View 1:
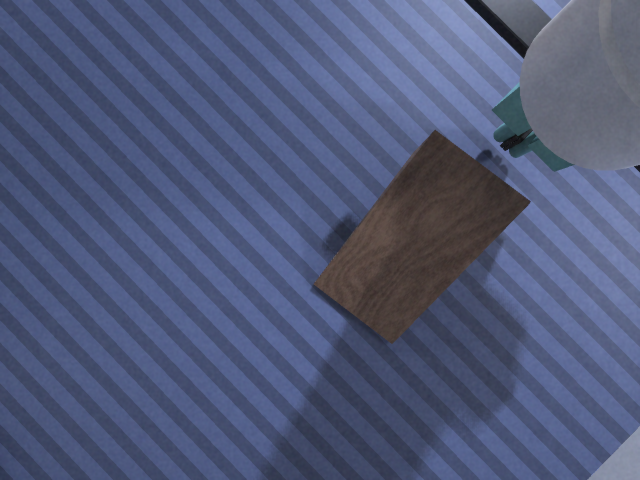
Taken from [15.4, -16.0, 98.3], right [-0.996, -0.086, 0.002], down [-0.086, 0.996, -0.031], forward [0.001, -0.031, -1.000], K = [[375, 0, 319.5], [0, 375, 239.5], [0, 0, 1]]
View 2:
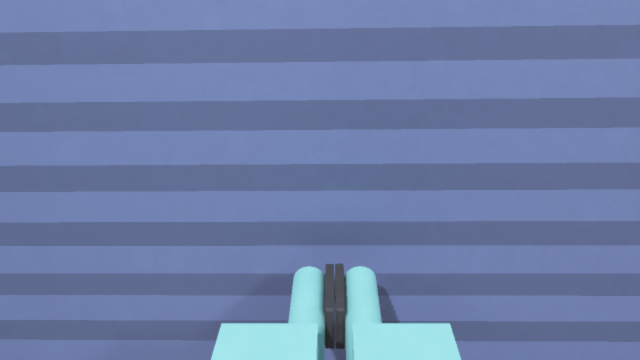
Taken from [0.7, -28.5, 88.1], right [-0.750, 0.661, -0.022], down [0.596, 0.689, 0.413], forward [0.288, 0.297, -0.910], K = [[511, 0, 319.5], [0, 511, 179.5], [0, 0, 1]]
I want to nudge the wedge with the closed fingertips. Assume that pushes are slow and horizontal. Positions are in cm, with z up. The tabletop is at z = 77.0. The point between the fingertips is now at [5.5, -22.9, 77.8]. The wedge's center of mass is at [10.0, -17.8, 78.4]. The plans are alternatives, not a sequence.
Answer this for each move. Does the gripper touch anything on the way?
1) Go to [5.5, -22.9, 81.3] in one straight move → No
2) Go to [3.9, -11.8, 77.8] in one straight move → Yes
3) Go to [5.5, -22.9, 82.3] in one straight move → No
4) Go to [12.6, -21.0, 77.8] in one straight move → Yes
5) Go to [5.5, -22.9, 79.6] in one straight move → No
